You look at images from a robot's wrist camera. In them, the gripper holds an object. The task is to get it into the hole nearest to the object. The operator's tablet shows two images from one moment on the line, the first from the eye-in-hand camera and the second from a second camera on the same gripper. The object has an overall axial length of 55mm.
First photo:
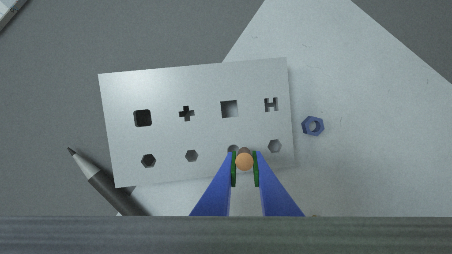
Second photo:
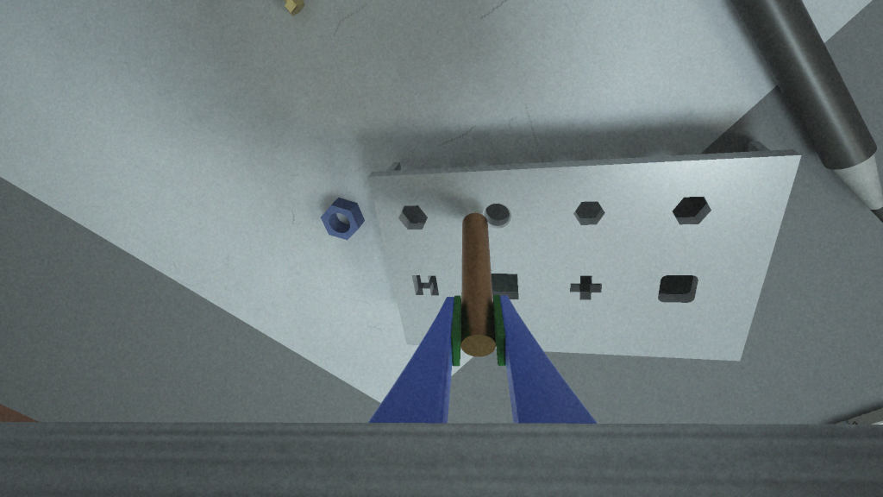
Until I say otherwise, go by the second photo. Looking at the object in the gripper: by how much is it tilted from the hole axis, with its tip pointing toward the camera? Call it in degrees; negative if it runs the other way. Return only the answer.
5.3
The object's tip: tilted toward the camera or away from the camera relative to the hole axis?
toward
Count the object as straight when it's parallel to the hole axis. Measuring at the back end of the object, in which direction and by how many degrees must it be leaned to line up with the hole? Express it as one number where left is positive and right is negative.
+10.1°
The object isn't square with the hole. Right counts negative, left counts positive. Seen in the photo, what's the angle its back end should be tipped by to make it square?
10.1°
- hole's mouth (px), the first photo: [233, 150]
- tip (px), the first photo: [244, 153]
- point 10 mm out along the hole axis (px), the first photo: [235, 153]
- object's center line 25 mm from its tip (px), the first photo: [244, 156]
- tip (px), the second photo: [475, 223]
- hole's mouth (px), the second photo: [496, 215]
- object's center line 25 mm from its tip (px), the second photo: [476, 269]
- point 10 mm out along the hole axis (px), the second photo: [493, 228]
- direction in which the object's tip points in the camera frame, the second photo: [0.04, -0.63, 0.78]
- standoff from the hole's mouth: 8 mm
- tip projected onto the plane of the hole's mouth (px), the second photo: [477, 213]
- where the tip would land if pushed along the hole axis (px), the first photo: [242, 151]
